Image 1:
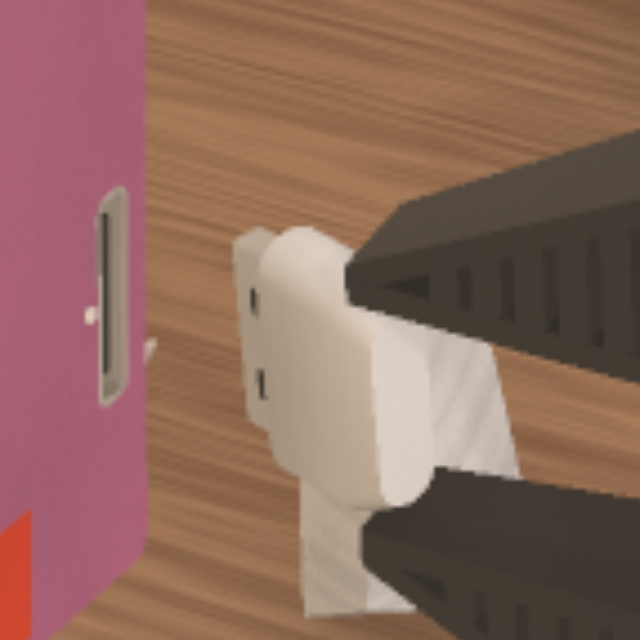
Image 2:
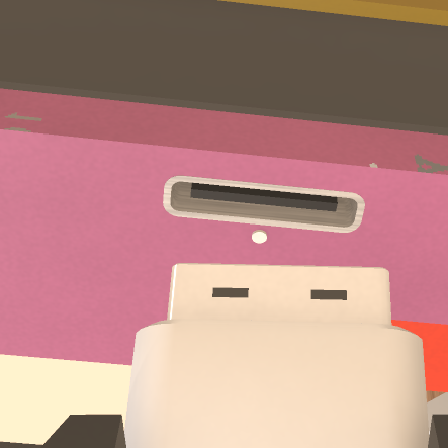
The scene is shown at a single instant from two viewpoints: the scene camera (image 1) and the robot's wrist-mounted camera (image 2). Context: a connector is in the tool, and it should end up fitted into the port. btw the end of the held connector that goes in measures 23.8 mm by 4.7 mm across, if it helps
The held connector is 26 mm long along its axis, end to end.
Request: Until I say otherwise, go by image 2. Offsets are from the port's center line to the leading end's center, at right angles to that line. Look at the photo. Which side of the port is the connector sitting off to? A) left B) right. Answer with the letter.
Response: B
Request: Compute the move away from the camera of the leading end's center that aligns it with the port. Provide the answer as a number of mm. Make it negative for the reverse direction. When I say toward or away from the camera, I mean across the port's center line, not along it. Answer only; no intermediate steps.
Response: +3.5
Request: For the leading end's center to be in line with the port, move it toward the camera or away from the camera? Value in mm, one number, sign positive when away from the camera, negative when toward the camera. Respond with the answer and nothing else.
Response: +3.5
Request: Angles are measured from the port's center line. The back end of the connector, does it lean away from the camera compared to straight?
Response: Yes
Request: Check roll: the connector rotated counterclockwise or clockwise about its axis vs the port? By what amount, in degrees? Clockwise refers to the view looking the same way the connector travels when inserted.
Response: counterclockwise, 7°
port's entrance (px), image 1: (112, 296)
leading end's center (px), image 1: (255, 324)
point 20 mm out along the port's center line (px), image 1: (271, 330)
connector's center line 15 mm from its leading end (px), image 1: (340, 373)
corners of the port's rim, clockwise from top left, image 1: (100, 206), (122, 190), (123, 385), (102, 402)
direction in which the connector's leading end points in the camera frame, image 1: [-0.68, -0.24, 0.69]
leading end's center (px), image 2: (280, 272)
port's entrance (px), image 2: (264, 204)
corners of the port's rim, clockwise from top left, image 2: (172, 180), (359, 198), (352, 227), (169, 210)
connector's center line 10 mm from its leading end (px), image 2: (278, 362)
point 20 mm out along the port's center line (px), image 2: (261, 321)
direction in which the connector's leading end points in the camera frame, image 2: [0.03, -0.82, 0.57]
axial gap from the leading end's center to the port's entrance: 16.1 mm
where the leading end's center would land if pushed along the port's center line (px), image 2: (280, 183)
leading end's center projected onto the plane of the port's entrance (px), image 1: (128, 297)
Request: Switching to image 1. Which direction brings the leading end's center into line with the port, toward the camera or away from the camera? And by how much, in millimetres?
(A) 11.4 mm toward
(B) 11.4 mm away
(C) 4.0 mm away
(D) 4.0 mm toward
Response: D
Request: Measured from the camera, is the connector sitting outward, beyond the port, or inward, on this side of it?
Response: Outward
